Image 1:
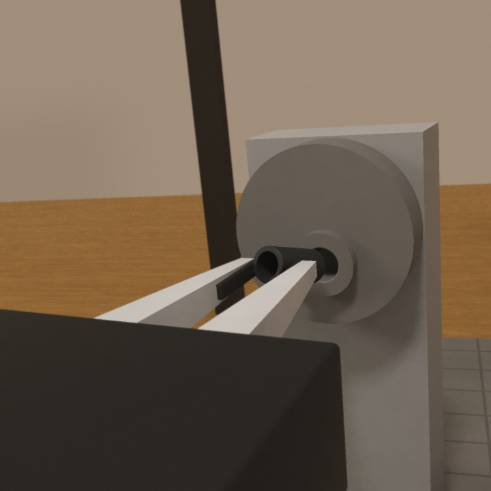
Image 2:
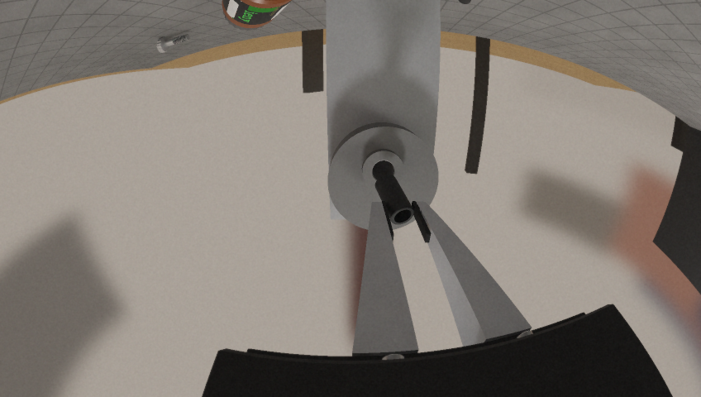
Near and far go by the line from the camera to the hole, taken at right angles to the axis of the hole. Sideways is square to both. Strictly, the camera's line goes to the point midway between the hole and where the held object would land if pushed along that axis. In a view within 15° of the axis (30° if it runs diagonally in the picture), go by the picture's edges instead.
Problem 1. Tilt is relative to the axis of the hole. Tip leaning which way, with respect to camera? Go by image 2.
Toward the camera.

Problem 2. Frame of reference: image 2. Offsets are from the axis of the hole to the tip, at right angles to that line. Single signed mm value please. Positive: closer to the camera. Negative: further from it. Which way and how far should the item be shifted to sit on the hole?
3.1

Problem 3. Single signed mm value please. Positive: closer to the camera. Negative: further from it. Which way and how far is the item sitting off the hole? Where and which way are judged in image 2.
-3.1

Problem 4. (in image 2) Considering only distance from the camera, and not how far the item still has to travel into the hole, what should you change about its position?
Move it closer to the camera

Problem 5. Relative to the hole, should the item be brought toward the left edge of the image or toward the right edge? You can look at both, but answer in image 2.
It should be brought toward the right edge.

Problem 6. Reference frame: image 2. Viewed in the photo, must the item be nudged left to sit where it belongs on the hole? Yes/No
No

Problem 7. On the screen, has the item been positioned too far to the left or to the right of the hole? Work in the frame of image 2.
It has been positioned too far to the left.

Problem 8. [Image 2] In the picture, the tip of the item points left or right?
left
